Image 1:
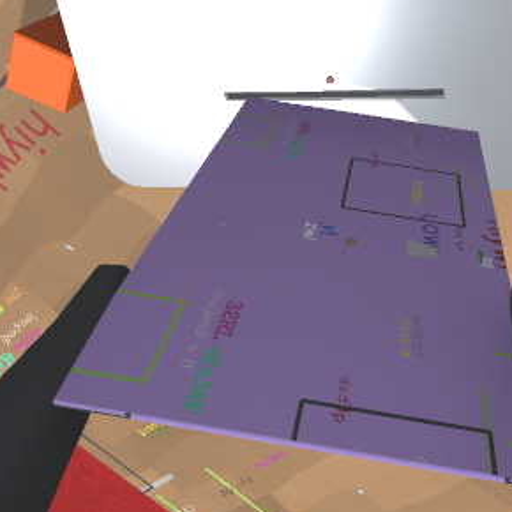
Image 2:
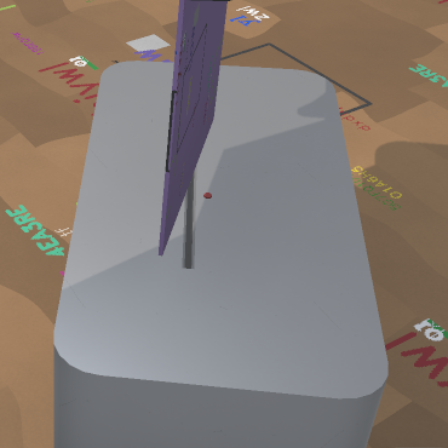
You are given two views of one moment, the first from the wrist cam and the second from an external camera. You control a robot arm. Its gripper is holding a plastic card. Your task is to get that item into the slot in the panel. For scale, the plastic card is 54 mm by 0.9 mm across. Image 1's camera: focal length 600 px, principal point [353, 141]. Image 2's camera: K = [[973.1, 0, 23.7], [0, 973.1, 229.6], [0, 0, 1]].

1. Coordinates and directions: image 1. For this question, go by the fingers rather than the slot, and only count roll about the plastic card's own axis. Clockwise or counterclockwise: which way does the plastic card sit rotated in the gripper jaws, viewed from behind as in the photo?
Clockwise
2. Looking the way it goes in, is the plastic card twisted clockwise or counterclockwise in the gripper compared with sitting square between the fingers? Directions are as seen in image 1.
It's twisted clockwise in the gripper.
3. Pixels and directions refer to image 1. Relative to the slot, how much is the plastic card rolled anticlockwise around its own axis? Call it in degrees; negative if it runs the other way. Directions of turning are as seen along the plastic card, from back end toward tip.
-11
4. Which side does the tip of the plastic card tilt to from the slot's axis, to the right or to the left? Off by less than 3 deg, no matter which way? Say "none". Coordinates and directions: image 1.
none
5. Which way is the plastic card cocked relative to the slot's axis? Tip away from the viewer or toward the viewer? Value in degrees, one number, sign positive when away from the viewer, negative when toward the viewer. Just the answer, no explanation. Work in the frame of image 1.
1
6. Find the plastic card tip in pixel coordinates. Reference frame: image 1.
[362, 115]
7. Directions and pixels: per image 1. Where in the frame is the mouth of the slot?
[331, 95]
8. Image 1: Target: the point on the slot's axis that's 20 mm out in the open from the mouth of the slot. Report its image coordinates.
[316, 129]
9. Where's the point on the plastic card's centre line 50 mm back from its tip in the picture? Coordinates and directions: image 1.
[336, 242]
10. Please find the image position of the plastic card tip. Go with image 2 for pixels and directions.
[188, 181]
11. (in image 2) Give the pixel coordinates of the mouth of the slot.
[190, 195]
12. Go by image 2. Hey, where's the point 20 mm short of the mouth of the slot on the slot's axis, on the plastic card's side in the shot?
[198, 124]
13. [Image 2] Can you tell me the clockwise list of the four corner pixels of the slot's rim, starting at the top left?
[189, 136], [195, 136], [191, 264], [184, 264]
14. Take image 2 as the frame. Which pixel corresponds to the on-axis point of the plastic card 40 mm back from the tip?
[204, 25]
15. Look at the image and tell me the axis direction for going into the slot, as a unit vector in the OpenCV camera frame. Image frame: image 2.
[0.02, 0.79, 0.62]
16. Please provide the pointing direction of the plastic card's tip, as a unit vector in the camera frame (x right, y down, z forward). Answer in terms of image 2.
[0.03, 0.76, 0.64]
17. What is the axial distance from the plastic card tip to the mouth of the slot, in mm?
9.9 mm
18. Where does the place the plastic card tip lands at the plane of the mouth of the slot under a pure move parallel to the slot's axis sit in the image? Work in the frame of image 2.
[184, 216]
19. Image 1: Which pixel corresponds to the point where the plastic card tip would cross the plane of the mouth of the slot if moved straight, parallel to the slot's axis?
[367, 99]
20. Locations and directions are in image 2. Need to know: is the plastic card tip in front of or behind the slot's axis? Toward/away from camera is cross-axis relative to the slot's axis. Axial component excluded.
in front
